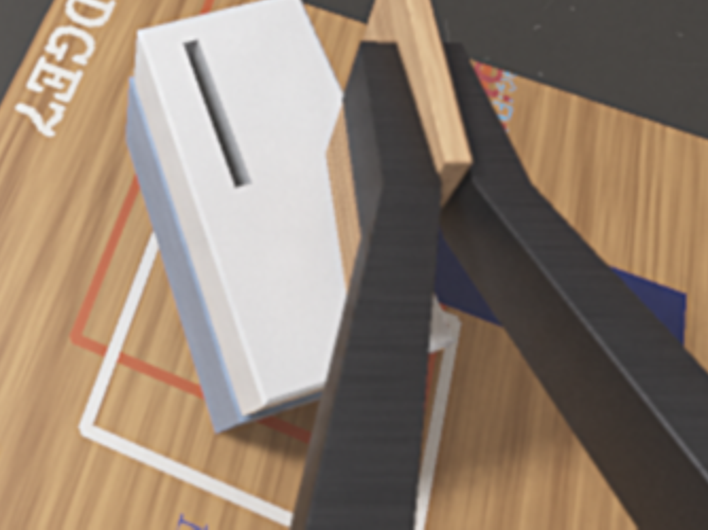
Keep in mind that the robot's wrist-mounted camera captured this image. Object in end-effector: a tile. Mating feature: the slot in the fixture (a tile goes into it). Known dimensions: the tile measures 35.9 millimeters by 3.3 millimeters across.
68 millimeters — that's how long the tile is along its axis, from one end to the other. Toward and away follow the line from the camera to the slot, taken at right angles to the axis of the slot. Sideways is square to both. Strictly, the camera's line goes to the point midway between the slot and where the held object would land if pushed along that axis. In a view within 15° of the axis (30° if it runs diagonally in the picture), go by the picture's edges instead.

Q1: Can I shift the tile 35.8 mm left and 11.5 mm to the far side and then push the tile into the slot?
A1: Not yet. Swing the tile's upper end 7° right and 4° to the near side, pivoting on its tip. Roll it 17° counterclockwise, as seen from its upper end. Then make that move, and push it straight in.
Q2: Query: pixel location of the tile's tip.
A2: (344, 232)
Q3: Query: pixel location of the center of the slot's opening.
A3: (215, 110)
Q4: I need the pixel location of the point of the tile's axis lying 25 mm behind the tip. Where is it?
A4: (368, 179)
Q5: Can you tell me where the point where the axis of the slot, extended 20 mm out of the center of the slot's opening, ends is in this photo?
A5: (227, 71)
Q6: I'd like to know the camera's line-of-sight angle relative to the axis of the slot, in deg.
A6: 24°
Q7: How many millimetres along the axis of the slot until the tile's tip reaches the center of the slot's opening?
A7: 4.0 mm
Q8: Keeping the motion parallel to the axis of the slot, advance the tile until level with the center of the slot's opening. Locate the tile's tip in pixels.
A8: (339, 237)
